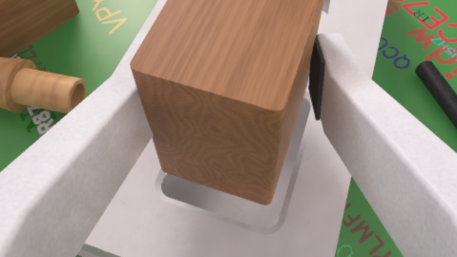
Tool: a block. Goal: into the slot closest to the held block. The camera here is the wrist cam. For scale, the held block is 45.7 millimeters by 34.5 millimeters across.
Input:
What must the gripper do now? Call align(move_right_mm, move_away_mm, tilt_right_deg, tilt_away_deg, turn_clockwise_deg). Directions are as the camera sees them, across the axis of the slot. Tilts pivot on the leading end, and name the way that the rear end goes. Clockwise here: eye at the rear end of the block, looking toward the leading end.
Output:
align(0.5, -0.6, 0, 0, 0)

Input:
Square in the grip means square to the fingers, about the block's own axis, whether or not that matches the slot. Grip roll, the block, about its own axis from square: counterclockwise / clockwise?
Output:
clockwise

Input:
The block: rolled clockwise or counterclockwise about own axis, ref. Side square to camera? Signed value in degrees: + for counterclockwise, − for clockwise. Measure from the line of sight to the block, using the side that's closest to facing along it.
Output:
-19
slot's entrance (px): [240, 141]
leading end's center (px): [238, 123]
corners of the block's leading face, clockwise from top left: [213, 55], [308, 81], [270, 207], [158, 170]
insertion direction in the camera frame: [0.00, 0.61, 0.79]
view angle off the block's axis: 30°
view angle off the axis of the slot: 27°

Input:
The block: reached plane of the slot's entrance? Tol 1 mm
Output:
no
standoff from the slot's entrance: 11.3 mm
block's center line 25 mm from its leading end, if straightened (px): [238, 78]
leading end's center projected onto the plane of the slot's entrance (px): [238, 140]
